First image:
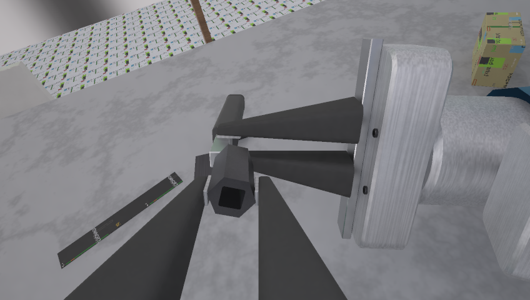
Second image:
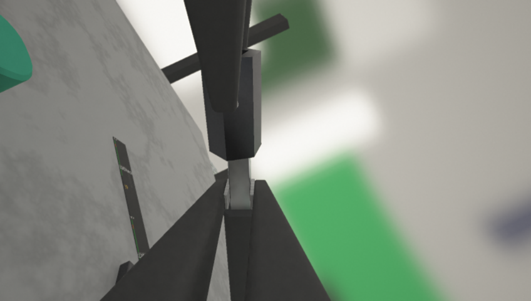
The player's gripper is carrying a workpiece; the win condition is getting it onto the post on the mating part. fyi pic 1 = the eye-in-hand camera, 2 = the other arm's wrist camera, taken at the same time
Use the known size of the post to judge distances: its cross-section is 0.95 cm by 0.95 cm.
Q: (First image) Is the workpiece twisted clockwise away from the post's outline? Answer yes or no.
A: Yes
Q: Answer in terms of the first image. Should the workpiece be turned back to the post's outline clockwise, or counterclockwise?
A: counterclockwise
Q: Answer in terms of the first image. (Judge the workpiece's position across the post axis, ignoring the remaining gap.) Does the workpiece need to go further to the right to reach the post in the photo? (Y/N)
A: N
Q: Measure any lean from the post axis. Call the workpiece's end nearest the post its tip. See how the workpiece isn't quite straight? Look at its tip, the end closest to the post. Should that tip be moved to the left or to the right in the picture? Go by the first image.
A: Right
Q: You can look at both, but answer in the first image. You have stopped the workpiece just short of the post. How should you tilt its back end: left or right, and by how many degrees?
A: Left, 3°
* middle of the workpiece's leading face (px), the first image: (234, 161)
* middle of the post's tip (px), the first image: (218, 160)
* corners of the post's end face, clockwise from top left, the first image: (210, 153), (225, 153), (226, 166), (211, 166)
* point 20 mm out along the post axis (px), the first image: (212, 177)
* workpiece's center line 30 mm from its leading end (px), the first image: (232, 189)
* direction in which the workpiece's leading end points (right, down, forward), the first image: [-0.07, -0.39, 0.92]
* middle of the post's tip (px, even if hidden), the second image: (238, 140)
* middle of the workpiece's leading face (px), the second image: (236, 148)
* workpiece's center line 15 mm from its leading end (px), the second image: (234, 113)
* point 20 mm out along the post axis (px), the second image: (236, 94)
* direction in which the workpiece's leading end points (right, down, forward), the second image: [0.00, 0.87, 0.49]
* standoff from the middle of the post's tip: 1 mm
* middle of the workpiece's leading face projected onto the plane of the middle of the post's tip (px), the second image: (236, 149)
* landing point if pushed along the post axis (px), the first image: (234, 160)
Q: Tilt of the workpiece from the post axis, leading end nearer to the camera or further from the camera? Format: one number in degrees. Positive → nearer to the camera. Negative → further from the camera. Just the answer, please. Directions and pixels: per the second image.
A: -3
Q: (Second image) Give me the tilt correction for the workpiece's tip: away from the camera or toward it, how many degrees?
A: Toward the camera, 3°
